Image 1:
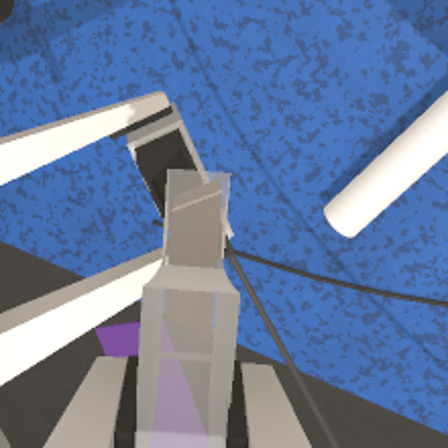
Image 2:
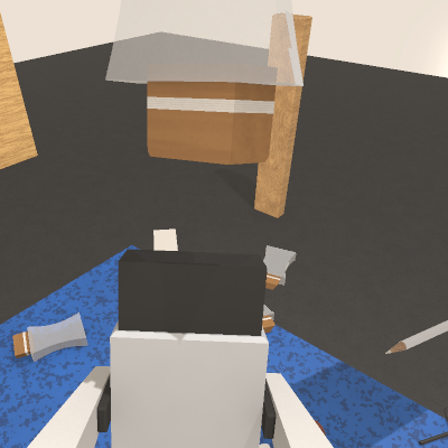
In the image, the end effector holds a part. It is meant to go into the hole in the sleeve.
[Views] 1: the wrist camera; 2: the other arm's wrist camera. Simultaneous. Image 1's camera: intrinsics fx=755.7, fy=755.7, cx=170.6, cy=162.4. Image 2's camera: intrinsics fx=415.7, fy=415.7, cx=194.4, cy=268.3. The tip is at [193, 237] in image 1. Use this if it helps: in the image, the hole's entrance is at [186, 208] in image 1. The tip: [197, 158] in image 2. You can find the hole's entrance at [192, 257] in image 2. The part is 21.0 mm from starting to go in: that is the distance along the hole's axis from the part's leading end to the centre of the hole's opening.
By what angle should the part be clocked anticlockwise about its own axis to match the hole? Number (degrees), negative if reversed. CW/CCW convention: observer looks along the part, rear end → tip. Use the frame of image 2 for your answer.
+28
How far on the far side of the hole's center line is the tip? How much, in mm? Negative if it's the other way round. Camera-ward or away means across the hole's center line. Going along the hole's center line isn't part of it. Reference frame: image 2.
0
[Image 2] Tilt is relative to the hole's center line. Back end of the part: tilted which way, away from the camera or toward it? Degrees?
Toward the camera, 7°
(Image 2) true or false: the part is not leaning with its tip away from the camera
false
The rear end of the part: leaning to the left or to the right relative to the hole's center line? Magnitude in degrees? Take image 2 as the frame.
0°
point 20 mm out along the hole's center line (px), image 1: [193, 235]
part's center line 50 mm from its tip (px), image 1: [185, 363]
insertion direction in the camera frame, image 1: [-0.05, -0.22, 0.97]
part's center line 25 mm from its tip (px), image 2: [202, 18]
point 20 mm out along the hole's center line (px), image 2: [196, 163]
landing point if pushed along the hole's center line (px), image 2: [193, 257]
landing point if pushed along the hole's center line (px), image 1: [186, 209]
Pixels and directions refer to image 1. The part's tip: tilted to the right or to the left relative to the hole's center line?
right
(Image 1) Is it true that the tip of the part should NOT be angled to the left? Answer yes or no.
no
